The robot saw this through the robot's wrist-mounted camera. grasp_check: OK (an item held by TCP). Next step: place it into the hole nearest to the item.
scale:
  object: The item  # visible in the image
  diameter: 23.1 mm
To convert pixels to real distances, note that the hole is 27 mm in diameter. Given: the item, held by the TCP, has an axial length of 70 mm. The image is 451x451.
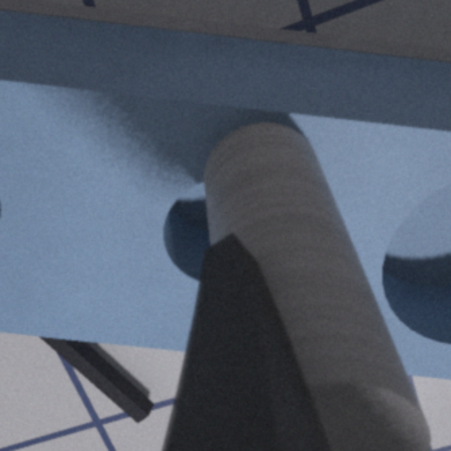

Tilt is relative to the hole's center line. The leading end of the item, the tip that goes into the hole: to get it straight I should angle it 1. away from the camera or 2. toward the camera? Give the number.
1

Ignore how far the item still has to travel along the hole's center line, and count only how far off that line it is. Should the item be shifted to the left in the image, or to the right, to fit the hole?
It should be shifted to the left.

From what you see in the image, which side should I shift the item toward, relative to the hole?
The left

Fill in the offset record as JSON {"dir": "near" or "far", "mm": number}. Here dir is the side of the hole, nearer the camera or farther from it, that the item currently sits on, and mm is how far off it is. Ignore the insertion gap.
{"dir": "near", "mm": 13}

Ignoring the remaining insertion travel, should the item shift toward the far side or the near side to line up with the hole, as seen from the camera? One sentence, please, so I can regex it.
It should shift toward the far side.
